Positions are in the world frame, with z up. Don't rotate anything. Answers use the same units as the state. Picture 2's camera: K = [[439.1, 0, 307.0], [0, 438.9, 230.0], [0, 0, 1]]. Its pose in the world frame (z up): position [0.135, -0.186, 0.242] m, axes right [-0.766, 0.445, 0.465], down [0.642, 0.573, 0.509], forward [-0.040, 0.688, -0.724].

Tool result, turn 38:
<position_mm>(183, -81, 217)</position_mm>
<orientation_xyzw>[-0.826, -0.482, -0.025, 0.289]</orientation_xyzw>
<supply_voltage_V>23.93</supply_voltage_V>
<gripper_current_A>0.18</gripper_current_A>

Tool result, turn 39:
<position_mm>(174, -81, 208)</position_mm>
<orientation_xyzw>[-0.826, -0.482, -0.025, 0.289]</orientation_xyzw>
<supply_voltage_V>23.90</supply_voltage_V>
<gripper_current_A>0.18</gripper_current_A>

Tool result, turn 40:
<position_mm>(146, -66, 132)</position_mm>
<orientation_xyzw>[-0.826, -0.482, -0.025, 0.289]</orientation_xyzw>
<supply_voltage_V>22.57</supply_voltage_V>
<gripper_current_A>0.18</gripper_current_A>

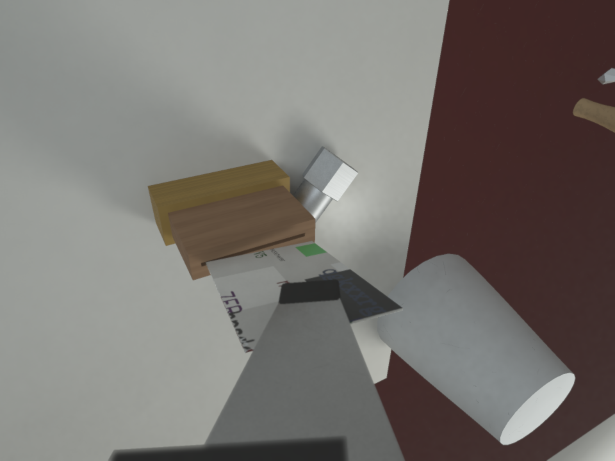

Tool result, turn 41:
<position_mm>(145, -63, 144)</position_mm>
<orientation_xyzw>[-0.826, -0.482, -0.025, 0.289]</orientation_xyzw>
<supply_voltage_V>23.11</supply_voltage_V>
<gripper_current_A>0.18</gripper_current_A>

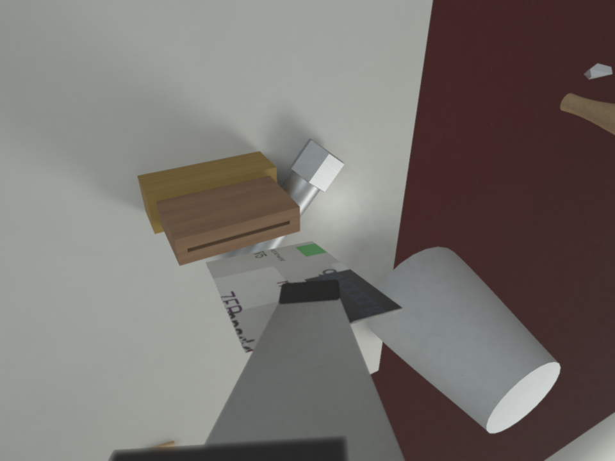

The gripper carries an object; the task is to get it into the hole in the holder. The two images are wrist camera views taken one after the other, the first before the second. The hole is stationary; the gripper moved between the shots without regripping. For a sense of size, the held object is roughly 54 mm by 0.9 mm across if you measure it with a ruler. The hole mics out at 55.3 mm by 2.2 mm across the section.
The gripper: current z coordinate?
144
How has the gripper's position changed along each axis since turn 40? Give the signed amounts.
(-1, 3, 12)
